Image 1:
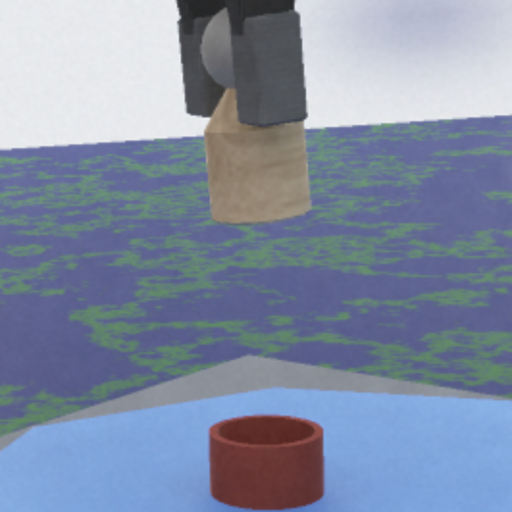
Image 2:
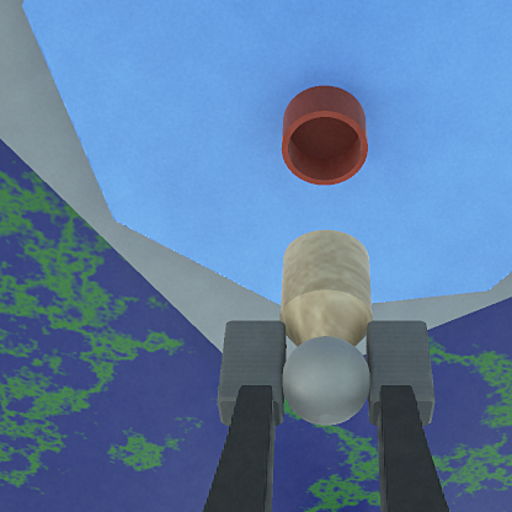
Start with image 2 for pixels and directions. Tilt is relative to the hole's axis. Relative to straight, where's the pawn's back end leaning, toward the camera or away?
It's leaning away from the camera.
